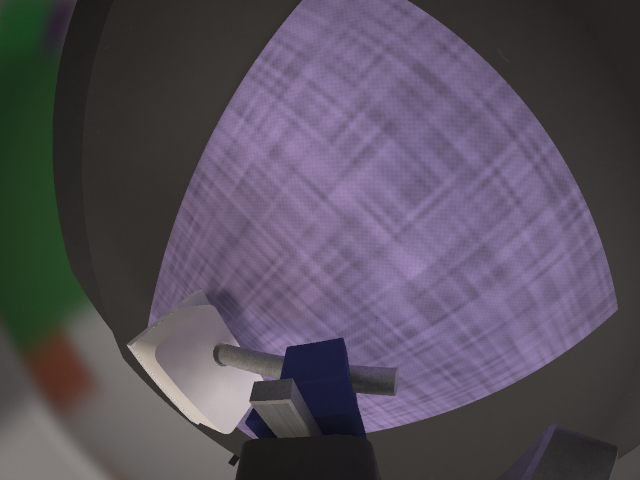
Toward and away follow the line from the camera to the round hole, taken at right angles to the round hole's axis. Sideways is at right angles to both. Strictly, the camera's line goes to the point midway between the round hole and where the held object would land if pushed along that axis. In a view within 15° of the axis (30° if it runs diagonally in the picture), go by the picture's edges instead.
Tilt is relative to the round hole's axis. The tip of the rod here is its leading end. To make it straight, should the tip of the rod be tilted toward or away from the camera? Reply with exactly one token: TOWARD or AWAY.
AWAY
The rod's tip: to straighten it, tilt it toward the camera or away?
Away, by 6°.
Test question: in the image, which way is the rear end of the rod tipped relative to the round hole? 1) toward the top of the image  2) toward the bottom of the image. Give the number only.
2
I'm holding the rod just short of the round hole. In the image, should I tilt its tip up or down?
Down
